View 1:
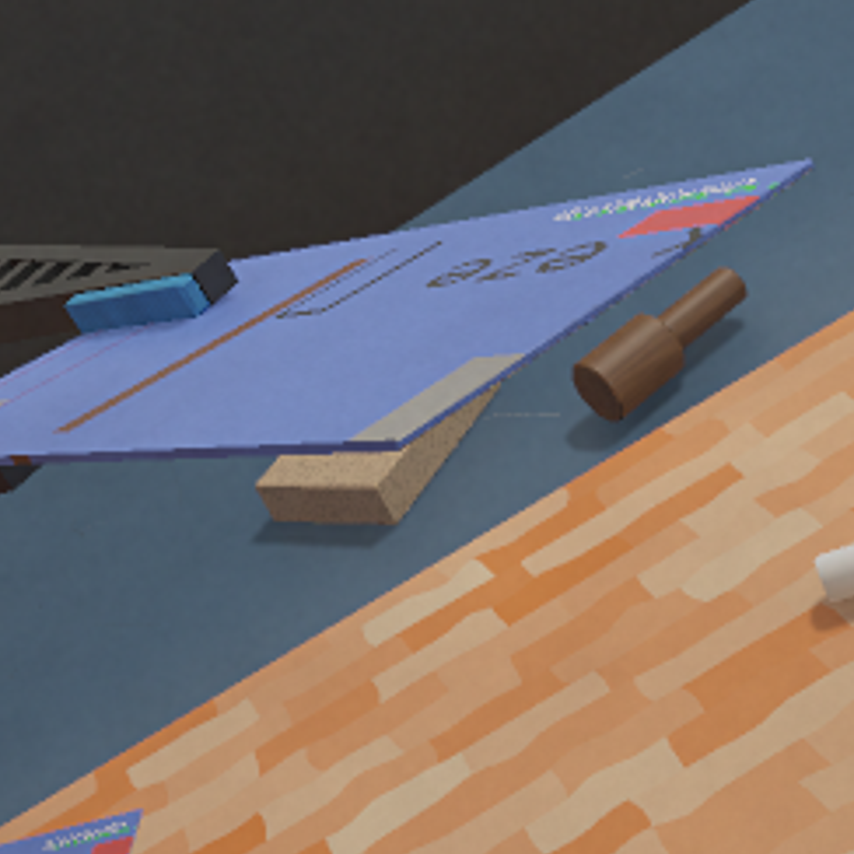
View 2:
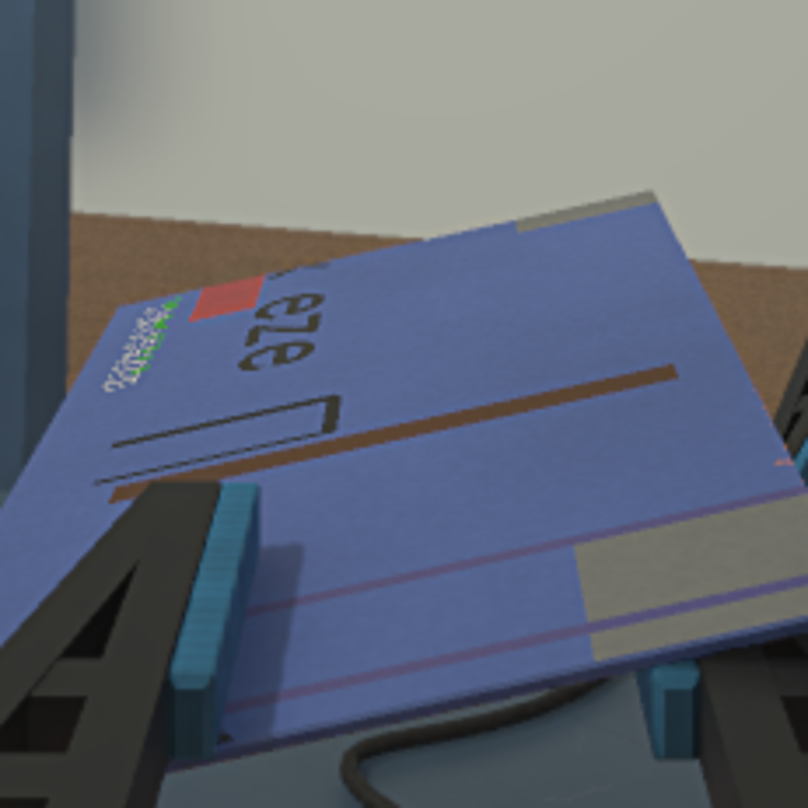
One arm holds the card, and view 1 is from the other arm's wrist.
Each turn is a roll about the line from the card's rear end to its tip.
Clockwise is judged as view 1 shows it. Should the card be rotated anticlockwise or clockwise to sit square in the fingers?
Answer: anticlockwise

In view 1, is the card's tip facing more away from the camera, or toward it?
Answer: toward
